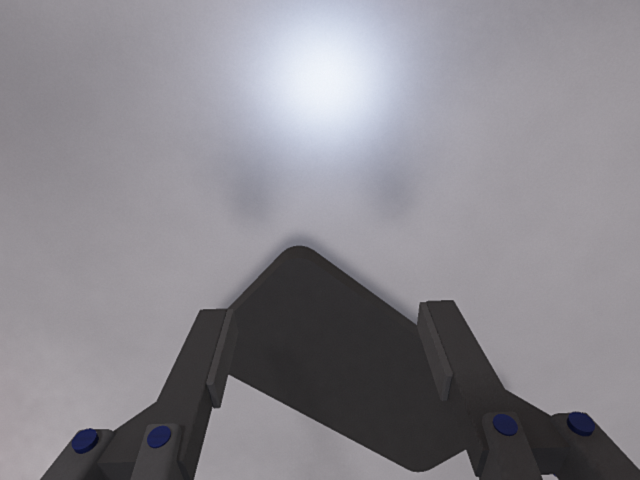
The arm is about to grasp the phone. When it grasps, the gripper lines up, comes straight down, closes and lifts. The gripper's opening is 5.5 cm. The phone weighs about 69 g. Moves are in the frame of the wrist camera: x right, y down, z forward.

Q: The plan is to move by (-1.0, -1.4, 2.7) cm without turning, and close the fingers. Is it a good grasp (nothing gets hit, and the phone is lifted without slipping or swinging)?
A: No
